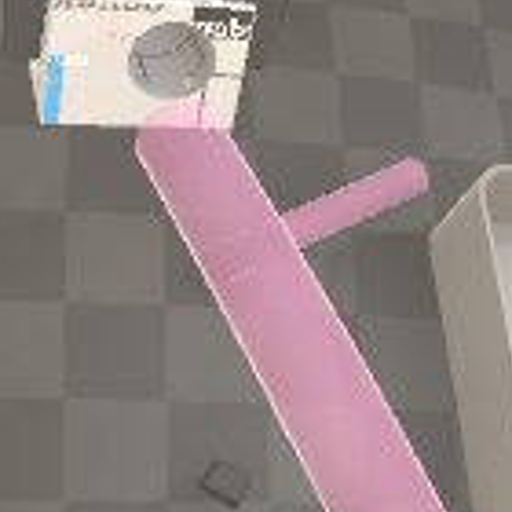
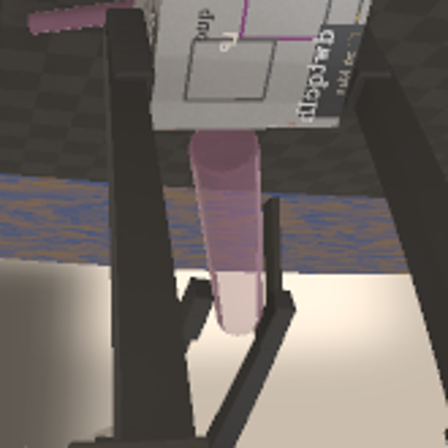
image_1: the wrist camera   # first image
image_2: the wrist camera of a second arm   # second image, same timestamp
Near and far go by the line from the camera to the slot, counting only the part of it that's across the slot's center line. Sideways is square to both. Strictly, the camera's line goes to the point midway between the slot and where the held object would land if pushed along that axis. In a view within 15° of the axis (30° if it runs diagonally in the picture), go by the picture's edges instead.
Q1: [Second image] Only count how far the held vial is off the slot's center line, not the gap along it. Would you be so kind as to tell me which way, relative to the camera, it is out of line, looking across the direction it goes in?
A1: Away from the camera

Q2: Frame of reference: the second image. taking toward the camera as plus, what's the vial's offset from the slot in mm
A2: -3.9 mm

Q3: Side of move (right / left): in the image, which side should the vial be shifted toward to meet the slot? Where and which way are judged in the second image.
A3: Right

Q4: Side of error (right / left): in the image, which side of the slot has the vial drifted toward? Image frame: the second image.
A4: Left

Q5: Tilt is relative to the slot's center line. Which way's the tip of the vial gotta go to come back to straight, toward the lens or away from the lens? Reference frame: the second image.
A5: Away

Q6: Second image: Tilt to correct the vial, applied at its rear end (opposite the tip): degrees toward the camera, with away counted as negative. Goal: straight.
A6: 20°

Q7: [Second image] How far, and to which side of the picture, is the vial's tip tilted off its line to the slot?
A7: 10° to the left

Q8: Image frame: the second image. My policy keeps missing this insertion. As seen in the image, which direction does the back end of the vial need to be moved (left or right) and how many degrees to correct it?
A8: Left, 10 degrees

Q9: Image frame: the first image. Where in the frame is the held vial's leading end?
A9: (173, 129)

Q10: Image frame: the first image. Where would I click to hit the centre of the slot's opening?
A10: (172, 61)

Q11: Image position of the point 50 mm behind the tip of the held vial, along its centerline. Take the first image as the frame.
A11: (302, 355)

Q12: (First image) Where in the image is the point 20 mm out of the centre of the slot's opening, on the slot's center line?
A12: (193, 110)

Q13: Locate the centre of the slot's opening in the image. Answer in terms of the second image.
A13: (253, 91)

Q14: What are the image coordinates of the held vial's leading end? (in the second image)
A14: (223, 144)

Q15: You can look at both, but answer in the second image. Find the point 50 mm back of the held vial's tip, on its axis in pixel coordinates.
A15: (233, 244)

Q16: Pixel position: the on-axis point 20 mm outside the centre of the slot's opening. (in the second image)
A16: (237, 166)

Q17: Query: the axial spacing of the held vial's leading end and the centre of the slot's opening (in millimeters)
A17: 17.9 mm

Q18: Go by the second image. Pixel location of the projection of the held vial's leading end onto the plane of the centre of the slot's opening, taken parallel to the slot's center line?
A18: (236, 77)

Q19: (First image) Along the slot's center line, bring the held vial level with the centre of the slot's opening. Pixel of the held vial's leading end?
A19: (156, 84)
